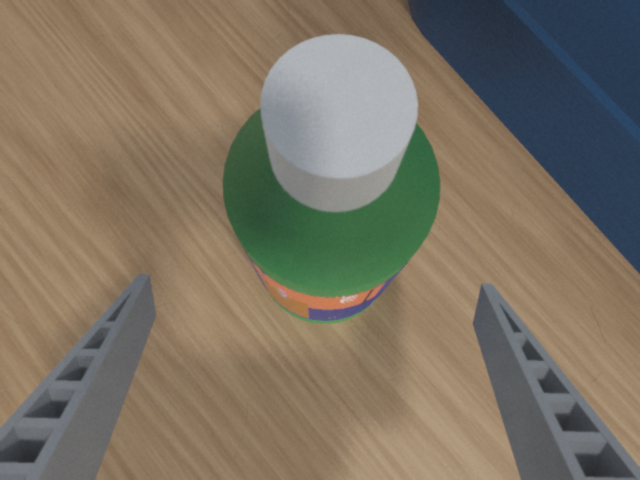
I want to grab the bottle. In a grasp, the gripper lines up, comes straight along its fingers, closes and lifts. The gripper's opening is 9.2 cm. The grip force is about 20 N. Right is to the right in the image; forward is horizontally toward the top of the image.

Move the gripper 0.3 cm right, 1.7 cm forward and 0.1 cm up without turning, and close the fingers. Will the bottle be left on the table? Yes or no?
No

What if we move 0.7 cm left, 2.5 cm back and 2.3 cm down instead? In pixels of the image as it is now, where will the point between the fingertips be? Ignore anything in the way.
(292, 387)

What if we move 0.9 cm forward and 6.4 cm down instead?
(314, 297)

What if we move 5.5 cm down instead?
(314, 318)

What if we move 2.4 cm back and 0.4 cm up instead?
(315, 387)

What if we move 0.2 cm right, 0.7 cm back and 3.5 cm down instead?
(321, 332)

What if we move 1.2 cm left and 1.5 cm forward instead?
(272, 247)
